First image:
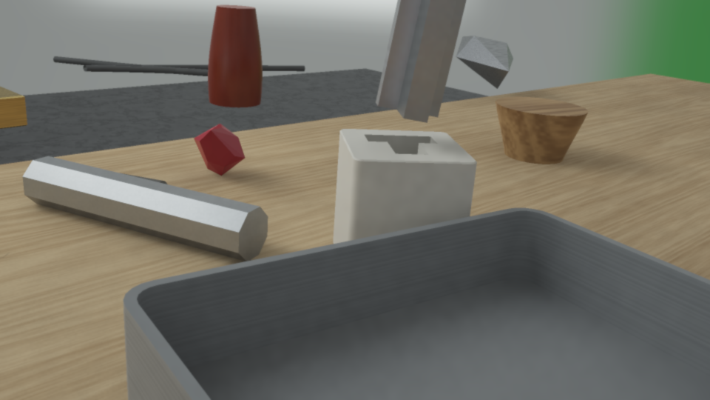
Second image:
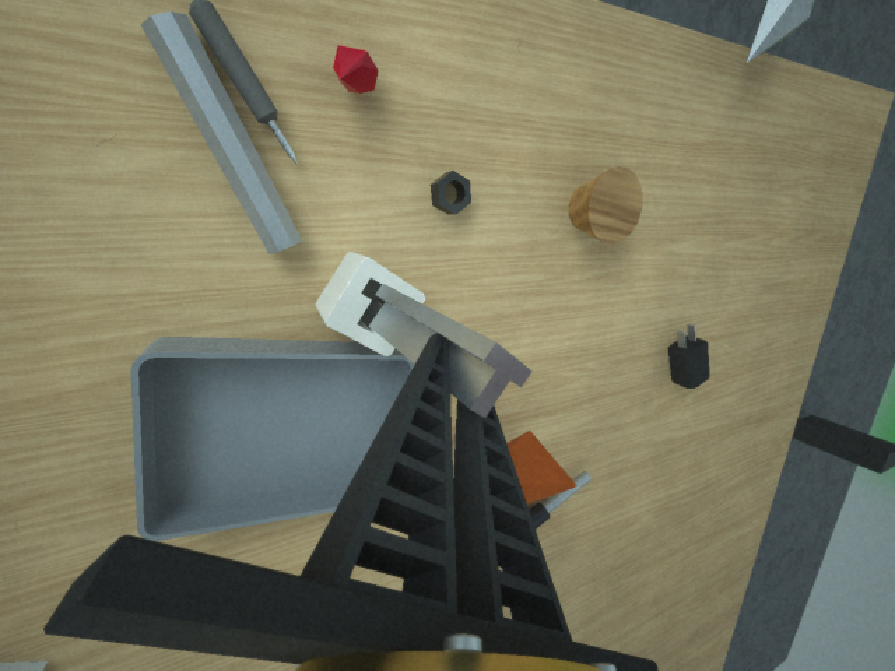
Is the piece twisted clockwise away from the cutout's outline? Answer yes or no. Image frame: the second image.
Yes

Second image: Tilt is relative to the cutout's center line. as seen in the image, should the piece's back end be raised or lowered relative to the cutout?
it should be raised.

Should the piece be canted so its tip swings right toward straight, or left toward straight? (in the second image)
Right

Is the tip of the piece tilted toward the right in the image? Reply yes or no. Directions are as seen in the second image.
no

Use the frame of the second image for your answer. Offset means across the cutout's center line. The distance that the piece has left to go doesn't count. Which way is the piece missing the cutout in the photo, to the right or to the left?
It's missing it to the right.

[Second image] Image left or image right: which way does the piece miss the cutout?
Image right
